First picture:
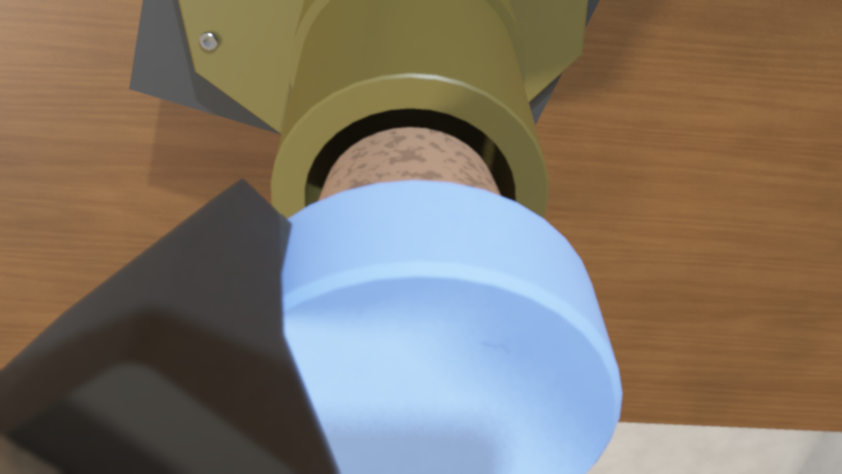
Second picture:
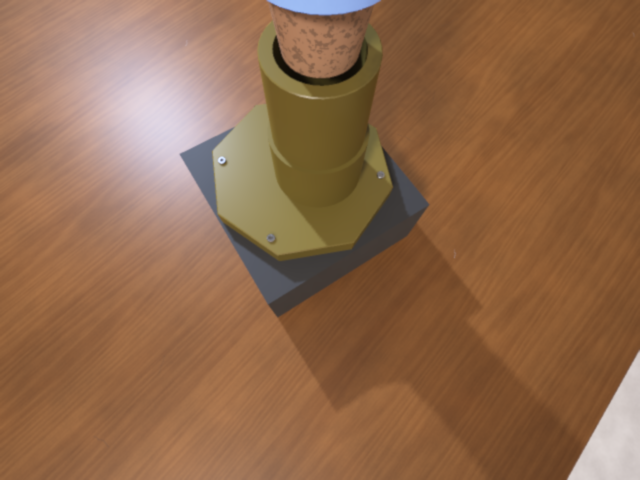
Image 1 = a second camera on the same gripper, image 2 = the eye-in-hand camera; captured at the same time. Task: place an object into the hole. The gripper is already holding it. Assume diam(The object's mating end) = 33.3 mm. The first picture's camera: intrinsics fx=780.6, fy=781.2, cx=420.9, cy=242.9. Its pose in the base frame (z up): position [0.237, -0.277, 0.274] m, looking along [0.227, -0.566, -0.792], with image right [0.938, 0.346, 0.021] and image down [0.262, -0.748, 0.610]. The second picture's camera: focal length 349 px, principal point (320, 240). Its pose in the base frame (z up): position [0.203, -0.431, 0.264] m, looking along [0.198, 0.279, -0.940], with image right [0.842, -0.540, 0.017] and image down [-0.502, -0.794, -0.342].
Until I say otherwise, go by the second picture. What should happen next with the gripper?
It's lined up and straight, so guide it straight in.
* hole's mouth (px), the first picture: (410, 203)
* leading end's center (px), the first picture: (409, 204)
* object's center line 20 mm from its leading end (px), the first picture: (412, 286)
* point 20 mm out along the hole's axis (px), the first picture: (411, 285)
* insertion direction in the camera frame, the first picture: [-0.02, -0.61, 0.79]
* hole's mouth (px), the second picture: (320, 48)
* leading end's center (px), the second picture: (320, 47)
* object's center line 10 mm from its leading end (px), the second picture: (320, 20)
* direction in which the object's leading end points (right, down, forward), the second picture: [-0.02, 0.35, 0.94]
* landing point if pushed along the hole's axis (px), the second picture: (320, 48)
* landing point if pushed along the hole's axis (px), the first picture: (409, 203)
